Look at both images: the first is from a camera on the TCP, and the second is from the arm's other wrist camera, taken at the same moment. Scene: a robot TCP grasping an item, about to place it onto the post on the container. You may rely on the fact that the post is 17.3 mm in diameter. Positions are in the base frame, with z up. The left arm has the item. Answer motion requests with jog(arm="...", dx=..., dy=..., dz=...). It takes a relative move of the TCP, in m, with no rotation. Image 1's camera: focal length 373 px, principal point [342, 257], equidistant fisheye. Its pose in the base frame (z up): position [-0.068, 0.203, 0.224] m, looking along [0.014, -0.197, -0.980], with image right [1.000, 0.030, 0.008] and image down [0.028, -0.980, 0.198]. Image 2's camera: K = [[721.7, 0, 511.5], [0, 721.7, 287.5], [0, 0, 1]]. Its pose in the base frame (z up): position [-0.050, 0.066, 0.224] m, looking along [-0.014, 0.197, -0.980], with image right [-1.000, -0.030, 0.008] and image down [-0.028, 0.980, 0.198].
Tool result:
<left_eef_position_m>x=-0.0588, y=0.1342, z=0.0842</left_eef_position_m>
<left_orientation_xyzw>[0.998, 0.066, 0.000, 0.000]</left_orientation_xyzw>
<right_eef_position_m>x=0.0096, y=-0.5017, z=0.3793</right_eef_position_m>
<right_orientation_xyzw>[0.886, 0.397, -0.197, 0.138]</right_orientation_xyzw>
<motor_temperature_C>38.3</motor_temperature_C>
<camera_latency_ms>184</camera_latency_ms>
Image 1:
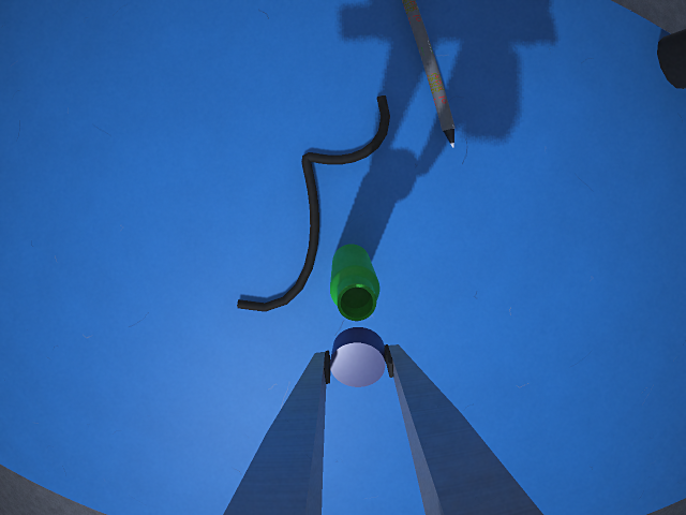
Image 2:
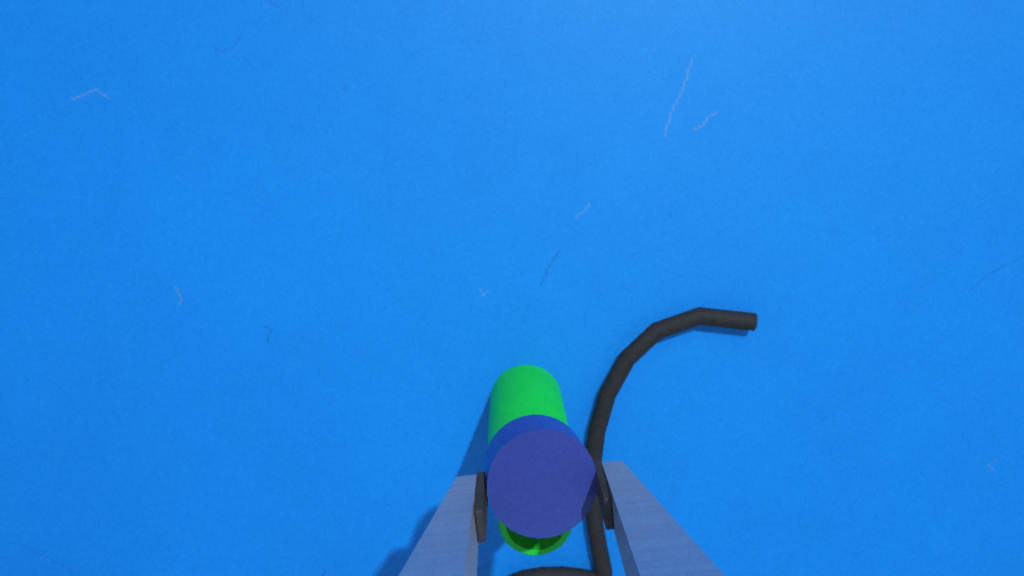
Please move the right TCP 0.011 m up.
jog(arm="right", dx=0.0000, dy=0.0000, dz=0.0110)
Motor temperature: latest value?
38.3 C
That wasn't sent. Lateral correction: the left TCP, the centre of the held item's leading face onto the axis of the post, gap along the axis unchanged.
jog(arm="left", dx=-0.0012, dy=0.0182, dz=0.0000)
